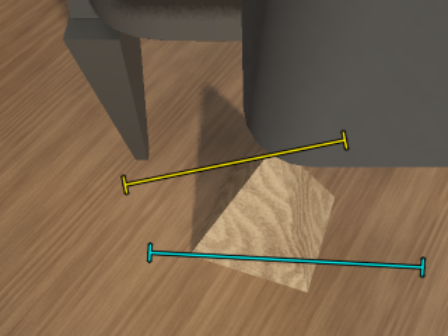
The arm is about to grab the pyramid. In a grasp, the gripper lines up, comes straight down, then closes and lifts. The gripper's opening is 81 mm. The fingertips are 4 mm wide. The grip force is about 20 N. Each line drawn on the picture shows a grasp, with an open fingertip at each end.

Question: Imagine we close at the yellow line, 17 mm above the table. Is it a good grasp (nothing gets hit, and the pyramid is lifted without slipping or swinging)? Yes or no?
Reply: No
